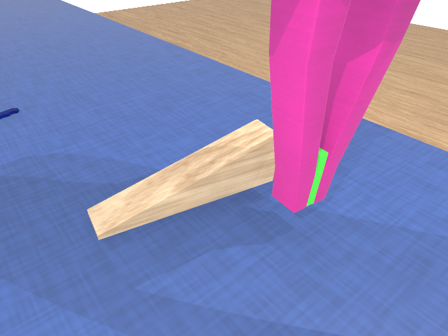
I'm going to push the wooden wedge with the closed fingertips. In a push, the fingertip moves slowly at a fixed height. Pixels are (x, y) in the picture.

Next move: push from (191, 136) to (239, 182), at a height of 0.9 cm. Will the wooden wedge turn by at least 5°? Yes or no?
Yes
